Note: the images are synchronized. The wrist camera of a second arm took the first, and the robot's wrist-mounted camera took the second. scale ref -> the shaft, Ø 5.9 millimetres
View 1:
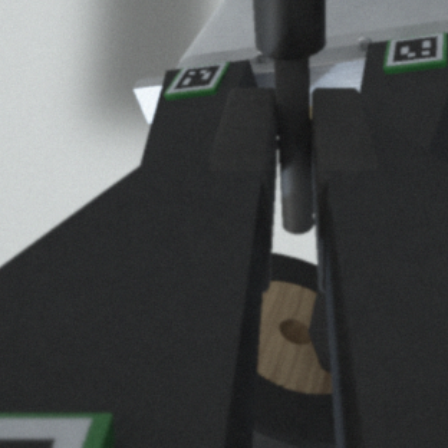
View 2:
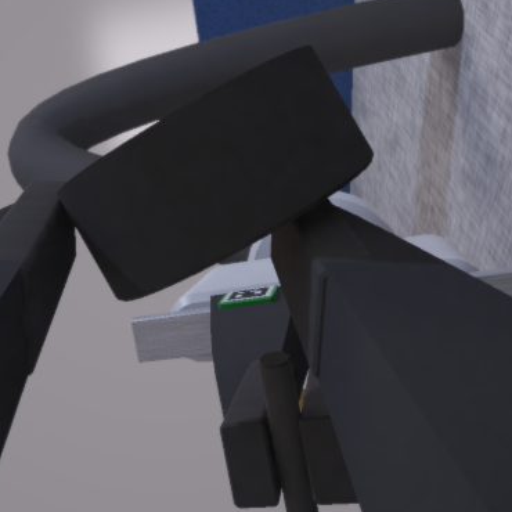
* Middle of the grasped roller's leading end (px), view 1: (295, 331)
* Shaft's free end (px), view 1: (298, 225)
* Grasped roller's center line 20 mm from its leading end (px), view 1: (264, 407)
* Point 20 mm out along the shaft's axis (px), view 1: (301, 308)
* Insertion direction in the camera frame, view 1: [-0.04, -0.91, -0.41]
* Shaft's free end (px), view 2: (273, 358)
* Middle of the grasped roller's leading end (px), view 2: (243, 228)
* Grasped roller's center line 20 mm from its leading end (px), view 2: (186, 129)
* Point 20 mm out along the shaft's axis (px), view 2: (253, 252)
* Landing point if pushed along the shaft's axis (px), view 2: (267, 353)
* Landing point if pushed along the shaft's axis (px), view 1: (291, 232)
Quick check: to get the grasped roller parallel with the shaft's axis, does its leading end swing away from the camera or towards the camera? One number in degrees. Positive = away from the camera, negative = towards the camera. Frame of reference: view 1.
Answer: -5
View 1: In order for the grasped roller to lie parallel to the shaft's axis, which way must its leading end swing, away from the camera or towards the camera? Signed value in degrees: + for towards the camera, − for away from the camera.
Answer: 5
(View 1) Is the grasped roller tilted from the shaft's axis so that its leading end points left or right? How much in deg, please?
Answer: Right, 21 deg
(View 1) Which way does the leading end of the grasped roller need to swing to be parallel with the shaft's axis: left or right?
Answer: Left
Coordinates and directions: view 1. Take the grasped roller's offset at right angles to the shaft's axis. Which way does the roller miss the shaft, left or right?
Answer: left
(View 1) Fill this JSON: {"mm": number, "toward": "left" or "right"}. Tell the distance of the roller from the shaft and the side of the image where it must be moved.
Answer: {"mm": 1.4, "toward": "right"}
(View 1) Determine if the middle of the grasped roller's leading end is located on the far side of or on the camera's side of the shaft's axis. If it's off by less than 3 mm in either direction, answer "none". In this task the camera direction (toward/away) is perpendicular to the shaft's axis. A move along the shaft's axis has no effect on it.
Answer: none
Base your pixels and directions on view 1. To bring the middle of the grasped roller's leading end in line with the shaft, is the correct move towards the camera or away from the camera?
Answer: Away
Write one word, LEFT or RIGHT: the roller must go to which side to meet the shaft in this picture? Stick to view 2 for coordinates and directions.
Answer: RIGHT
